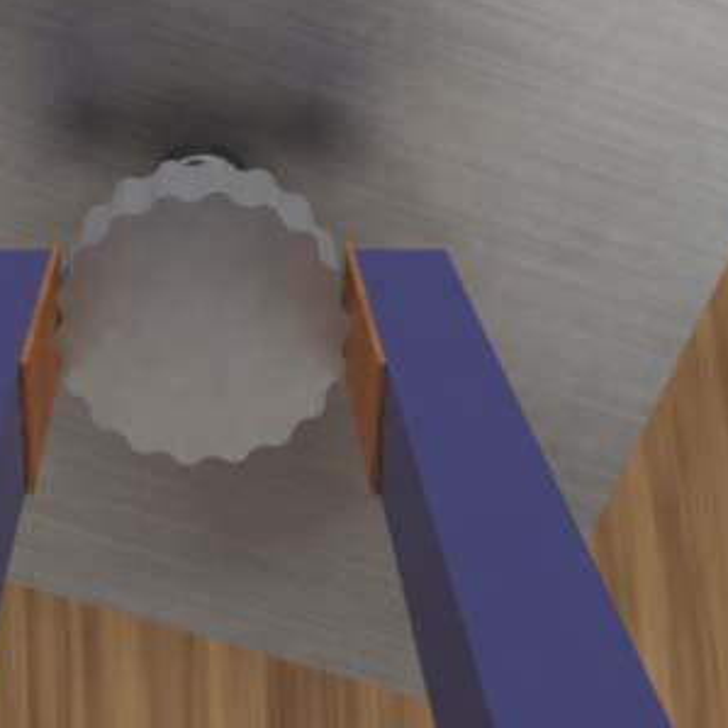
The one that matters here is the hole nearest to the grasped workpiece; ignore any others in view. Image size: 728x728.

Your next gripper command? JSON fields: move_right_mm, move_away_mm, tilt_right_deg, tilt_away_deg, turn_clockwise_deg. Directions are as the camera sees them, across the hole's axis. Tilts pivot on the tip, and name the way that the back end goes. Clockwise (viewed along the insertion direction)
{"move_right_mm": -0.3, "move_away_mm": 0.0, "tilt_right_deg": 0, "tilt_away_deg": 0, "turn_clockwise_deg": 0}

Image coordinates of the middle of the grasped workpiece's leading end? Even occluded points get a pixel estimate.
(202, 198)

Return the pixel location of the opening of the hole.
(199, 191)

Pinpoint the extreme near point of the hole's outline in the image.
(199, 142)

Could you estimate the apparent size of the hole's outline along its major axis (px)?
103 px

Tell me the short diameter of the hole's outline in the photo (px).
96 px

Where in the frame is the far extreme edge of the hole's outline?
(199, 239)

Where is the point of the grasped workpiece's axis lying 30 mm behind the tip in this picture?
(202, 301)

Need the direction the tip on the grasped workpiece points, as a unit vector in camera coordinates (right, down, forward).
[0.01, -0.31, 0.95]

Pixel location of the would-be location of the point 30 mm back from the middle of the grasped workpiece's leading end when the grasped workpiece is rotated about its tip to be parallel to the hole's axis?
(202, 301)

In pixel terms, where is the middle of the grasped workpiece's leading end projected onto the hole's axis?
(199, 198)
